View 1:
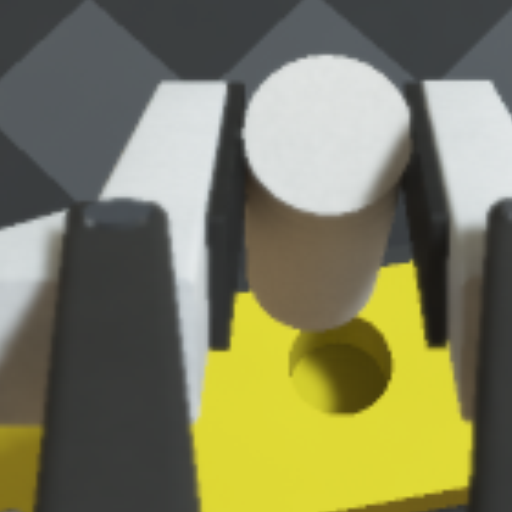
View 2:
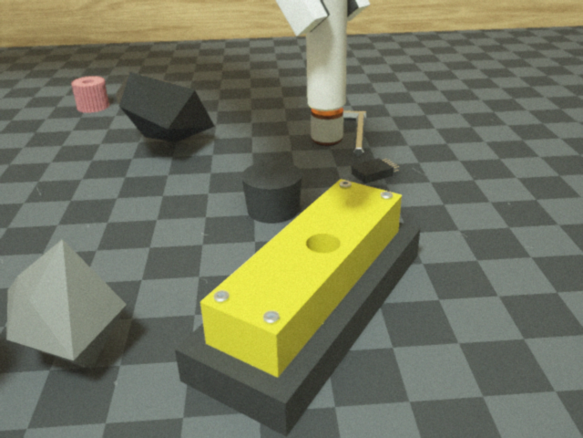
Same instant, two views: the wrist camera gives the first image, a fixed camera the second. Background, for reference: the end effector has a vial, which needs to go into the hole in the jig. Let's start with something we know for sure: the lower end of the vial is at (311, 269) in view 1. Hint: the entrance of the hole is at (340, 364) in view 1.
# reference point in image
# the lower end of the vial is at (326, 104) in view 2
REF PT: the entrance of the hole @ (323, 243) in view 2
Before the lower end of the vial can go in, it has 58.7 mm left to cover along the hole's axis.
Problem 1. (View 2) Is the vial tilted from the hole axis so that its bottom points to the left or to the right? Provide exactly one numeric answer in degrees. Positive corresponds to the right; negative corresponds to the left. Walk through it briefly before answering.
Bottom at (326, 104)
30 mm back along its center line: (326, 21)
If it were straight, that would be at (327, 20)
The difference has a component of 1.6 px to the left
At about 2.93 px/mm, that's 1.6 / 2.93 = 0.5 mm
Its rear end leans asin(0.5 / 30) = 1° that way, so its bottom points to the right
Final answer: 1

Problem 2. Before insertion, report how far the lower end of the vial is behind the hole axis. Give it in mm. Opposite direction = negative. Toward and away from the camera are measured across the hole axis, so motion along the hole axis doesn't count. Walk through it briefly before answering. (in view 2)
View 2: bottom at (326, 104), hole at (323, 243)
View 1: bottom at (311, 269), hole at (340, 364)
Let g be the gap along the axis, d the offset away from view 2's camera, and s the offset to the right in view 2
s ≈ 0.6 mm
In view 2 it looks 51.2 mm out along the axis: 0.83 g + 0.56 d = 51.2
In view 1 it looks 9.7 mm out along the axis: 0.21 g - 0.69 d + 0.69 s = 9.7
Solving: g = 58.7 mm, d = 4.4 mm
Final answer: 4.4

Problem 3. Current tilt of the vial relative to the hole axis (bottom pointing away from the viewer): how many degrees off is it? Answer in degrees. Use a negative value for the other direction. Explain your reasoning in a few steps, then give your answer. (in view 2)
If it were straight, the vial would be seen about 70° from end-on
It's seen about 68° from end-on
Its rear end leans 70 - 68 = 2° toward the viewer, so its bottom points away from the viewer
Final answer: 2
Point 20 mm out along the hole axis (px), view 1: (343, 330)
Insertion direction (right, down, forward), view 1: [0.01, 0.32, 0.95]
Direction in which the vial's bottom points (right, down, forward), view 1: [-0.02, 0.32, 0.95]
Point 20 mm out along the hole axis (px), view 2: (323, 201)
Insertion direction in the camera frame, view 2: [0.02, 0.85, 0.53]
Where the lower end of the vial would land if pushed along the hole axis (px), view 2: (324, 236)
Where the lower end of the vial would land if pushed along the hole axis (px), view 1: (310, 382)
